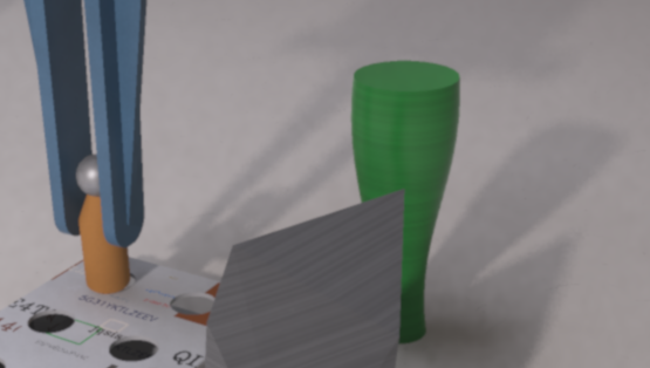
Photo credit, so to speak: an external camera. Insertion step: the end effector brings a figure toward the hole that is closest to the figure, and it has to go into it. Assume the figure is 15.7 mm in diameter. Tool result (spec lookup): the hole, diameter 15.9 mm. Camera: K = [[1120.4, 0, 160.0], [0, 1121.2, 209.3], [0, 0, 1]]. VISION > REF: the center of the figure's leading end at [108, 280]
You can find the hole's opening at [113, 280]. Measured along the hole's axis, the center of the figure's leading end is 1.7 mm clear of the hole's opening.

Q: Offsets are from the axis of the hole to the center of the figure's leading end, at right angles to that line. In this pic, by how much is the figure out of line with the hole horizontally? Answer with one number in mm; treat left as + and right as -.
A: +1.8 mm

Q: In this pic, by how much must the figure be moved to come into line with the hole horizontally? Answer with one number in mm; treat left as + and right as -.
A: -1.8 mm

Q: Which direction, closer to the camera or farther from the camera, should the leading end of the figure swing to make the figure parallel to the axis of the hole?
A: closer

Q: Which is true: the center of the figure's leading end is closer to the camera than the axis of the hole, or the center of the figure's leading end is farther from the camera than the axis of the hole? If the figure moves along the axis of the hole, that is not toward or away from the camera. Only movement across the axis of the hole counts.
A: closer

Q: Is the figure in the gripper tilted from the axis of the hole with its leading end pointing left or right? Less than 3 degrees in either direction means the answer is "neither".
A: neither

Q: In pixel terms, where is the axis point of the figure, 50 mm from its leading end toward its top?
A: [96, 162]

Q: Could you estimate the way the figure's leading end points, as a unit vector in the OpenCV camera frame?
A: [0.05, 0.81, 0.59]

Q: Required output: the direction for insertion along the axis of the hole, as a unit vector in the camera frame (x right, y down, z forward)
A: [0.05, 0.91, 0.40]

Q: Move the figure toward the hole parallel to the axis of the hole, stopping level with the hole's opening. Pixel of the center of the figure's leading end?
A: [108, 284]
